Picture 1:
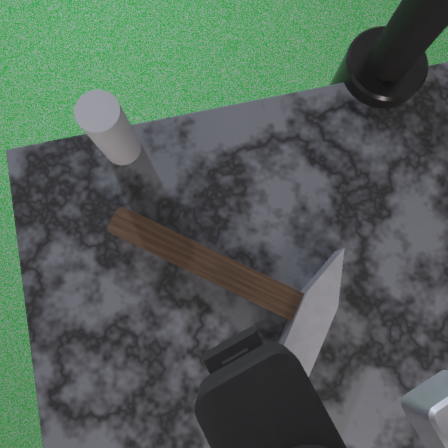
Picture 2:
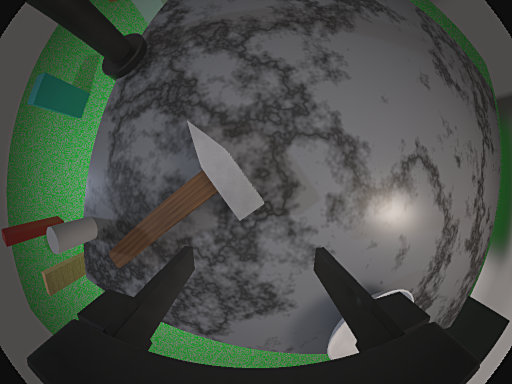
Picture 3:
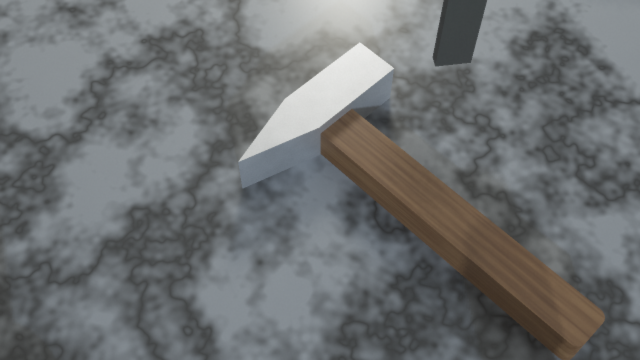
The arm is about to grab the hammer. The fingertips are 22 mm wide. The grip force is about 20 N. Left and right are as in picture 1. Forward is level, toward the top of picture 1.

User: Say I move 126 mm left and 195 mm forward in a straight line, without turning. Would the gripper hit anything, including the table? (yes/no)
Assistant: yes
